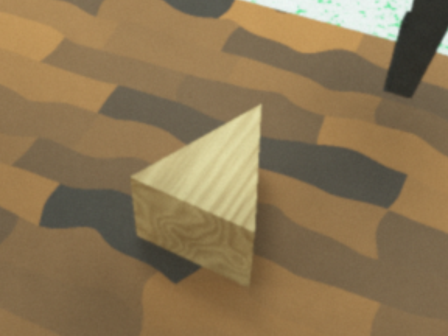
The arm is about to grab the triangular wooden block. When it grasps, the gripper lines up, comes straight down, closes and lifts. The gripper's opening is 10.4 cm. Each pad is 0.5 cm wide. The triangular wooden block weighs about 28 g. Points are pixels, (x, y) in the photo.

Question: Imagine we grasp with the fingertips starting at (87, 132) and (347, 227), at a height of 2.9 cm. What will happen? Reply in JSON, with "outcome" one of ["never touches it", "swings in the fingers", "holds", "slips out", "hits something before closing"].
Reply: {"outcome": "holds"}
